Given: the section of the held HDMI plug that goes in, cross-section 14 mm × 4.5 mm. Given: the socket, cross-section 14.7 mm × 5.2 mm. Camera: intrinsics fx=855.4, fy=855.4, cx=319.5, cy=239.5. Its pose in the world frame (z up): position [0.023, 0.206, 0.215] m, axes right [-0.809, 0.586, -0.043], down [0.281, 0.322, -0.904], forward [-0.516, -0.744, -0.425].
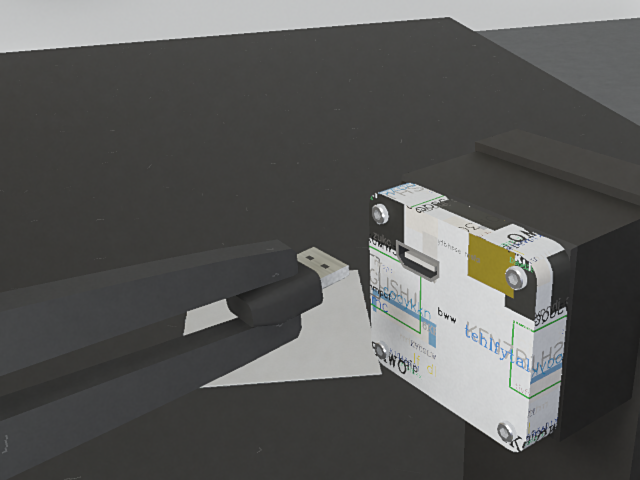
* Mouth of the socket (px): [417, 262]
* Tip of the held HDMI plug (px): [332, 263]
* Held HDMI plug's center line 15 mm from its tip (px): [282, 287]
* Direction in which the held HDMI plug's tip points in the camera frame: [0.80, -0.36, 0.48]
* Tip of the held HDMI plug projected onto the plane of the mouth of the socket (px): [399, 238]
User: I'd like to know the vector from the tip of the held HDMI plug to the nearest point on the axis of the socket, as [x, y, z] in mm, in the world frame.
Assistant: [0.0, 6.8, -4.4]
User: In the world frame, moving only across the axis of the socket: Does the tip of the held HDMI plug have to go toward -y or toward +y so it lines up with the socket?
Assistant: +y
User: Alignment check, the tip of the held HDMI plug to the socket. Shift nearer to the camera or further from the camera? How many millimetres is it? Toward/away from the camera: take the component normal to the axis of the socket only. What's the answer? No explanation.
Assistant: Nearer, 3.3 mm
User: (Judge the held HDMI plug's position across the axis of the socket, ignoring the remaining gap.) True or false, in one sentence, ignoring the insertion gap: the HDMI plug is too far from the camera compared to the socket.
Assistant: True, it is too far from the camera.
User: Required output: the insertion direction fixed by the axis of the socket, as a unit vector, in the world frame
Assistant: [-1.00, 0.00, 0.00]
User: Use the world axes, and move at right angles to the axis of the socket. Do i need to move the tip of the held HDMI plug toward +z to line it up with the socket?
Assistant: No
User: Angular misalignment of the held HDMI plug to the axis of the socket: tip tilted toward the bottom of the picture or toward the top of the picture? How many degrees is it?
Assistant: Up, 5°
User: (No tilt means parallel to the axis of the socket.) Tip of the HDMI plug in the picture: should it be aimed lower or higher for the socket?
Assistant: lower
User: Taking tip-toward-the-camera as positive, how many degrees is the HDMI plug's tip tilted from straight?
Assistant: 2 degrees
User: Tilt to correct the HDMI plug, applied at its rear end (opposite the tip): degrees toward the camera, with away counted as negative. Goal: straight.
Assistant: 2°
